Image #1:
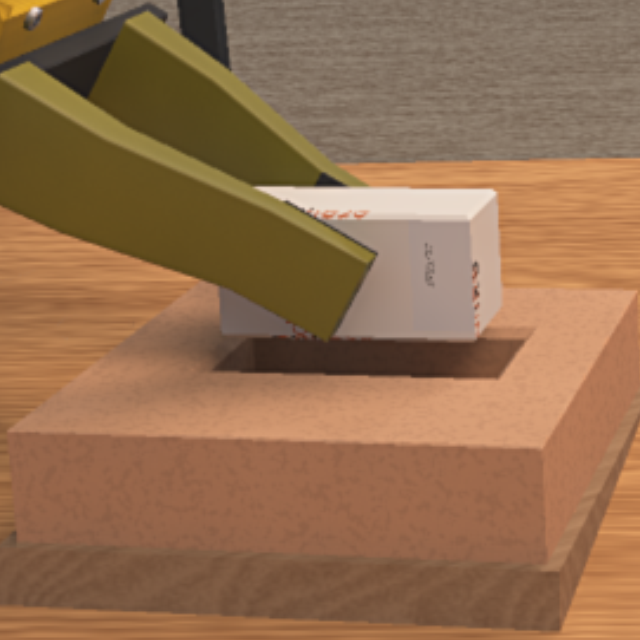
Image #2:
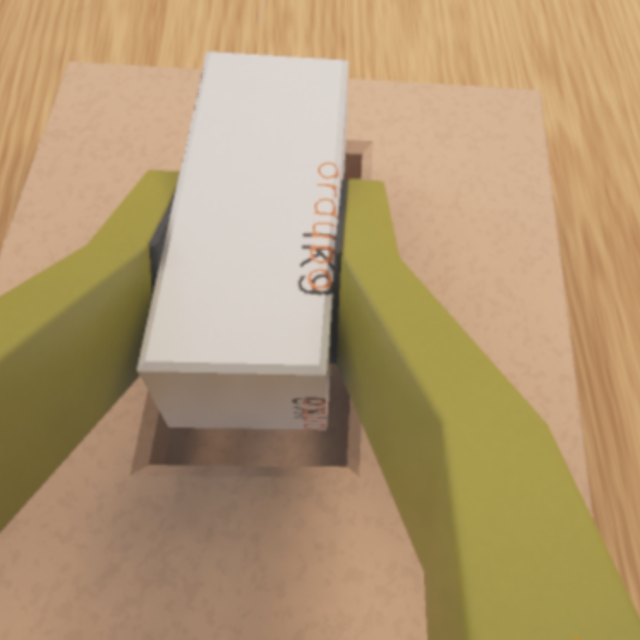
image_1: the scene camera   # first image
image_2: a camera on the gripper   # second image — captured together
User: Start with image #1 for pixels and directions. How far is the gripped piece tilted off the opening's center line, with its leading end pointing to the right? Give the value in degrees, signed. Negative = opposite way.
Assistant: 0.1

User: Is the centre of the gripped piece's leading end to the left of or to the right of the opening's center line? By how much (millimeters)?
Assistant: 0 mm
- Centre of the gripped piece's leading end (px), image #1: (364, 323)
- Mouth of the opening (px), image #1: (366, 348)
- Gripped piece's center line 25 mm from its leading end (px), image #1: (357, 207)
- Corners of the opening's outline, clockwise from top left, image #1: (201, 368), (252, 323), (525, 330), (491, 376)
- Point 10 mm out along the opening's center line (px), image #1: (364, 302)
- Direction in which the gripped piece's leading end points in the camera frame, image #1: [0.03, 0.98, 0.20]
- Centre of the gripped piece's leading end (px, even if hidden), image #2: (268, 270)
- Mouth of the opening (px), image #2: (270, 282)
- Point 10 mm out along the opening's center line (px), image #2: (266, 257)
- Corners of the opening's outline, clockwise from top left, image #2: (209, 140), (363, 148), (347, 464), (146, 461)
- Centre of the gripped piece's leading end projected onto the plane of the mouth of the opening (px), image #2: (270, 283)
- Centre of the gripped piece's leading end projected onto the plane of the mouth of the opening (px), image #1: (365, 349)

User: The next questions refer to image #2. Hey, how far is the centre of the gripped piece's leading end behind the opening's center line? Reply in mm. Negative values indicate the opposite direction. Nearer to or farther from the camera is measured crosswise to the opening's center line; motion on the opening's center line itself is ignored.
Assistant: 0
